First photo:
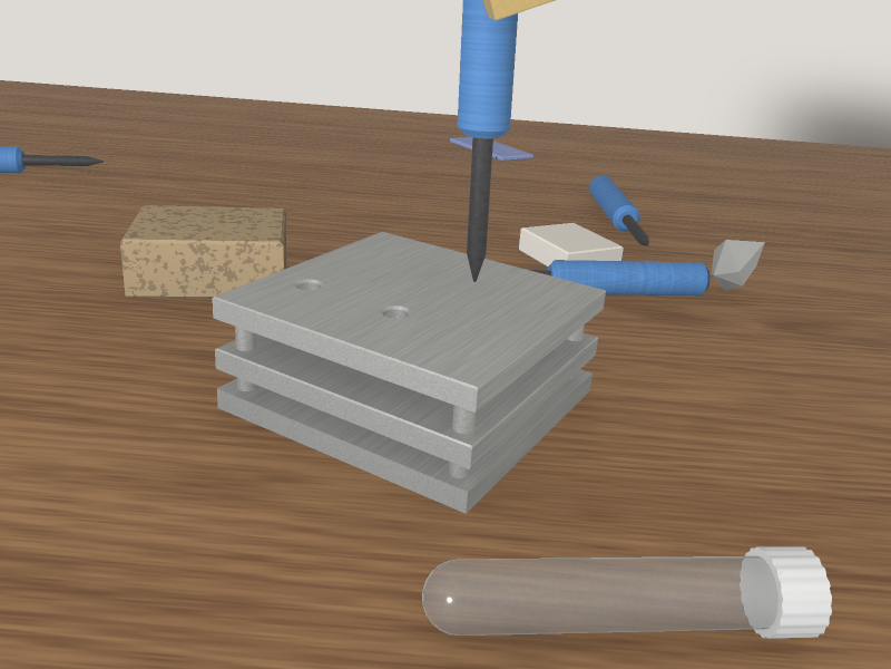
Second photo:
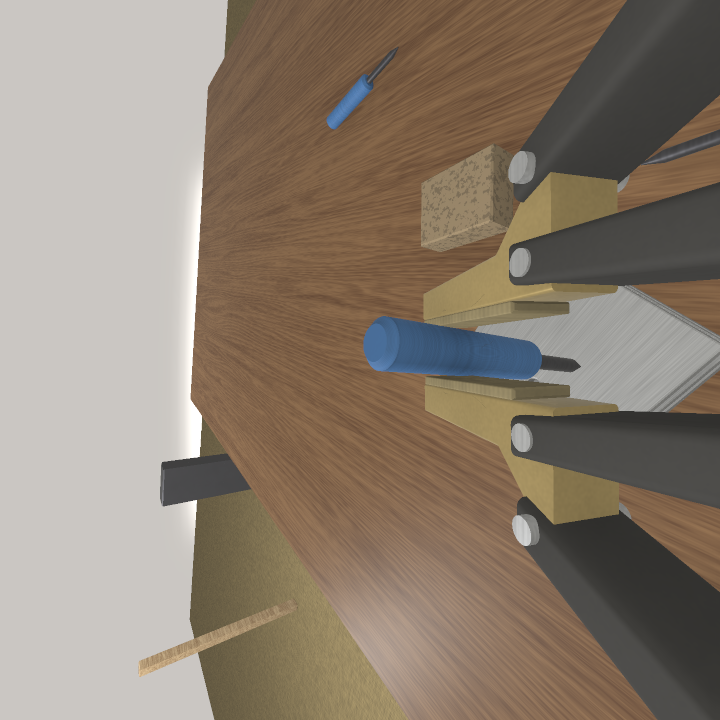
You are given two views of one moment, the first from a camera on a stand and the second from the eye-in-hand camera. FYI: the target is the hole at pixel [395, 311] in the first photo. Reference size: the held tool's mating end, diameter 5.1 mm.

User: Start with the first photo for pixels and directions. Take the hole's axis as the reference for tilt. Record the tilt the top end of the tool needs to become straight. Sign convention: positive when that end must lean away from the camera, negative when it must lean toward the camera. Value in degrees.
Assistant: -3°

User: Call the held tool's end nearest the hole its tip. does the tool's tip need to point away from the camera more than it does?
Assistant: yes

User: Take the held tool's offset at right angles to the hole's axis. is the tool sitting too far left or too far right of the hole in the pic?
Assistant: too far right

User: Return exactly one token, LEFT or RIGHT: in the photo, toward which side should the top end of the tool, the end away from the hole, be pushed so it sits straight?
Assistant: RIGHT

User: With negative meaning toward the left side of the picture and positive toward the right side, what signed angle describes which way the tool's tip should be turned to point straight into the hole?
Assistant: -2°

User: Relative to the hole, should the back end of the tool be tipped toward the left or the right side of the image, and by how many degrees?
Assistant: Toward the right side, 2 degrees

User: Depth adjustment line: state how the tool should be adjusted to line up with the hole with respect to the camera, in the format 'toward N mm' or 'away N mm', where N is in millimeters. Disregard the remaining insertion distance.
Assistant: toward 12.4 mm

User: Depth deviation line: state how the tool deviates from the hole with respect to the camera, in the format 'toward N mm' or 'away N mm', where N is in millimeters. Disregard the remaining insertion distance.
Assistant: away 12.4 mm

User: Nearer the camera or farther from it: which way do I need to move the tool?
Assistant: Nearer the camera.
